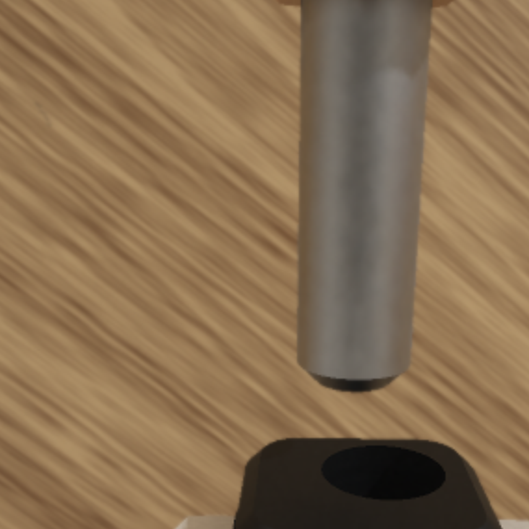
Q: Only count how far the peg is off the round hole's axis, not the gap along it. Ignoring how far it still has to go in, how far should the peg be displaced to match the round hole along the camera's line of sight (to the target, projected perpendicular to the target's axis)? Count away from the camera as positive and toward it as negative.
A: -1.8 mm
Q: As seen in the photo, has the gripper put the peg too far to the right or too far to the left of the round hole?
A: It has put it too far to the left.
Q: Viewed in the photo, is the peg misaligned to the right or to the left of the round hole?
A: Left
